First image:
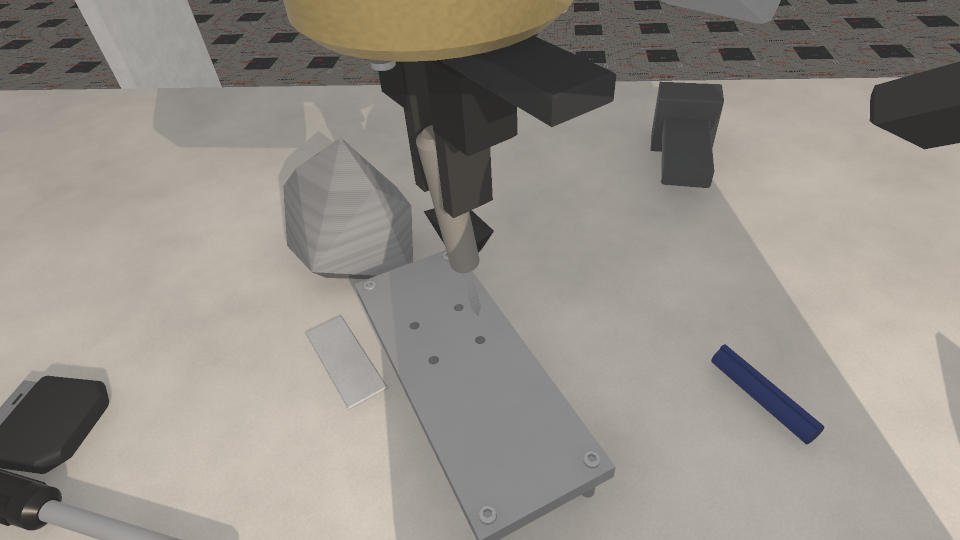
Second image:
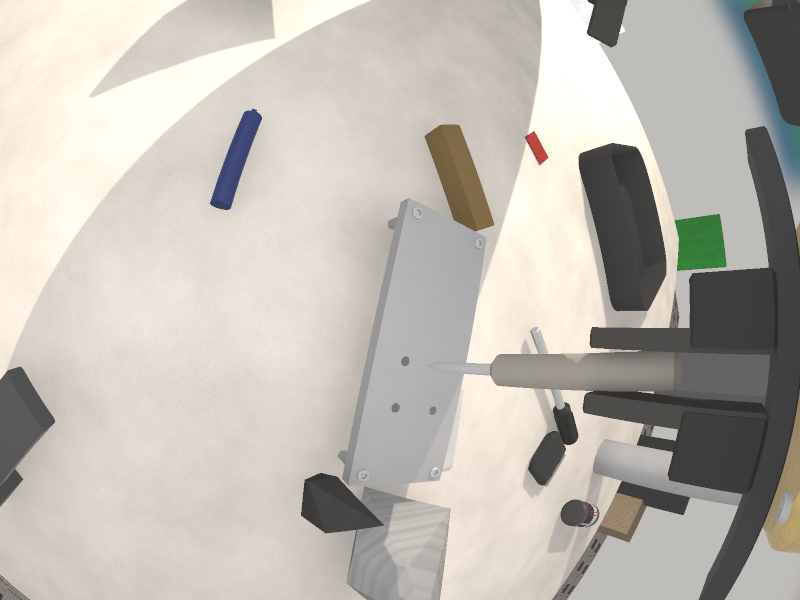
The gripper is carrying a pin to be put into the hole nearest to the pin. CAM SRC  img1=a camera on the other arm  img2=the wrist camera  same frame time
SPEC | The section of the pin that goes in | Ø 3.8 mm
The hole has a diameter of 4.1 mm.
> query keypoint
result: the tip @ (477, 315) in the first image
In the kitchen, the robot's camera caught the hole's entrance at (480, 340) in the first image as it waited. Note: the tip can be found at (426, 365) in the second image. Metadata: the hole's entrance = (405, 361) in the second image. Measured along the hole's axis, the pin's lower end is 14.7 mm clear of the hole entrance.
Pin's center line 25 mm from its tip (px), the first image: (468, 275)
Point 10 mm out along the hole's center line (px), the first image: (478, 323)
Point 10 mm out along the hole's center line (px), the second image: (419, 364)
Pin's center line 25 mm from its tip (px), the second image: (479, 369)
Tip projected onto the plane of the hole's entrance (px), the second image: (405, 361)
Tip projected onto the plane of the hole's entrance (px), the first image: (480, 340)

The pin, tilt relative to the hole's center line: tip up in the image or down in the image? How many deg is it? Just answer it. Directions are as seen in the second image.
6.3° down

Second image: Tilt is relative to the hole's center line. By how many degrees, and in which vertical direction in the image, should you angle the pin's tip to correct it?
6.3° up

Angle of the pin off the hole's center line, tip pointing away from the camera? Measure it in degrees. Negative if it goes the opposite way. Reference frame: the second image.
-7.1

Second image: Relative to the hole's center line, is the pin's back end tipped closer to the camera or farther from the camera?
Farther

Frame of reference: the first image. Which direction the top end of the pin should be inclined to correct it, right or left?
It should be inclined to the right.
